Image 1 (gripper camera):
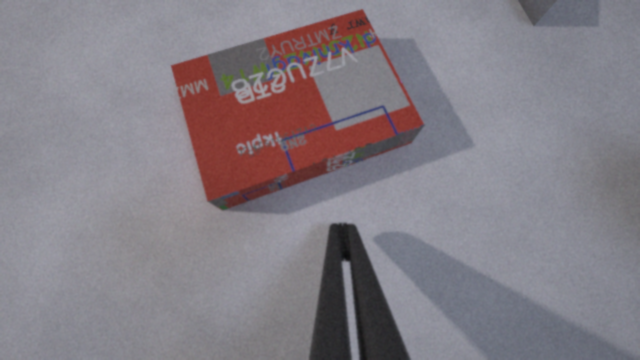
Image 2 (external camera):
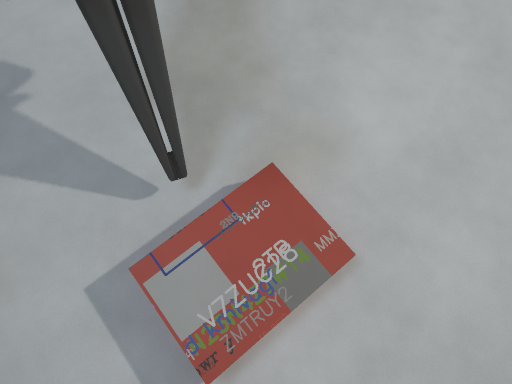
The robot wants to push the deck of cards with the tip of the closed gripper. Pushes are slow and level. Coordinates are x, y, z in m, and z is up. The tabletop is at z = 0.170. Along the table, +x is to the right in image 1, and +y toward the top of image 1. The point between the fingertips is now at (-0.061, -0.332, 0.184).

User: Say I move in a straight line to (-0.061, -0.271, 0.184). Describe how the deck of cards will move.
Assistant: It slides, and turns counterclockwise by about 25° (seen from above).

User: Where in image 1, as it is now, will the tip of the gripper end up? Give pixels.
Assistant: (338, 98)

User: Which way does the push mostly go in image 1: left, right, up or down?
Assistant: up

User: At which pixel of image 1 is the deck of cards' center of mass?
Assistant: (295, 105)

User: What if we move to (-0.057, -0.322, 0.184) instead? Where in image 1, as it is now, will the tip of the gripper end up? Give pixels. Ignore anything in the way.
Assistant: (349, 203)

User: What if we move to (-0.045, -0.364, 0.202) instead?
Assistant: (396, 319)

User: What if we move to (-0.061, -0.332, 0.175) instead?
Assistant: (340, 230)

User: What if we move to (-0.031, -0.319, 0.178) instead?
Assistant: (408, 200)

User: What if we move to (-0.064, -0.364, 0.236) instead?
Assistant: (351, 348)
